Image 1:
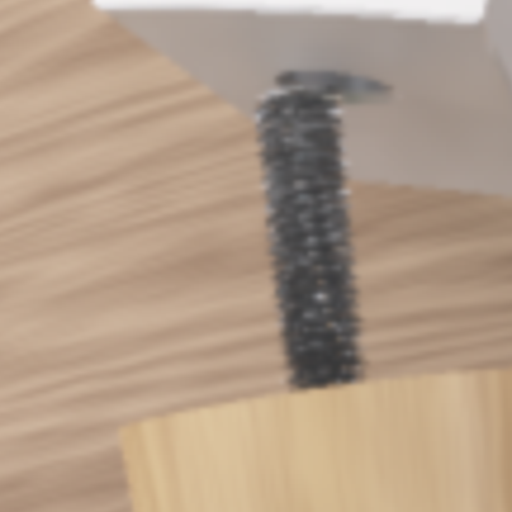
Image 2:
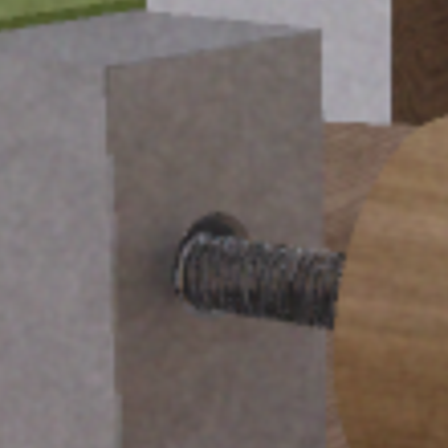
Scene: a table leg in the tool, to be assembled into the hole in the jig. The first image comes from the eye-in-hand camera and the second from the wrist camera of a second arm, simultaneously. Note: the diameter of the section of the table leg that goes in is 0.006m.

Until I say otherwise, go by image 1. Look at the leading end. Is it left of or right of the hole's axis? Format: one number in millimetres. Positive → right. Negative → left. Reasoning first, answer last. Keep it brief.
Leading end at (297, 96), hole at (337, 88)
Gap along the axis ≈ 0.8 mm
Pushed straight in, it lands at (299, 84)
Its miss has a component of 37.2 px left
Scale that way ≈ 14.96 px/mm
Offset = 37.2 / 14.96 = 2.5 mm
=> -2.5
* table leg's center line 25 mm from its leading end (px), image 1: (335, 462)
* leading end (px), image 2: (196, 270)
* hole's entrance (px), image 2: (213, 266)
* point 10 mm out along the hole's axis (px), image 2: (302, 283)
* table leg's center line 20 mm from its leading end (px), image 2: (422, 304)
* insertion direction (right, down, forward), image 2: [-0.61, -0.24, 0.76]
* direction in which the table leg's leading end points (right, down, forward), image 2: [-0.79, -0.21, 0.58]
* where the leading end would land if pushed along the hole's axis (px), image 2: (189, 269)

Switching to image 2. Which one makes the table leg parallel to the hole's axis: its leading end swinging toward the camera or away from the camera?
away
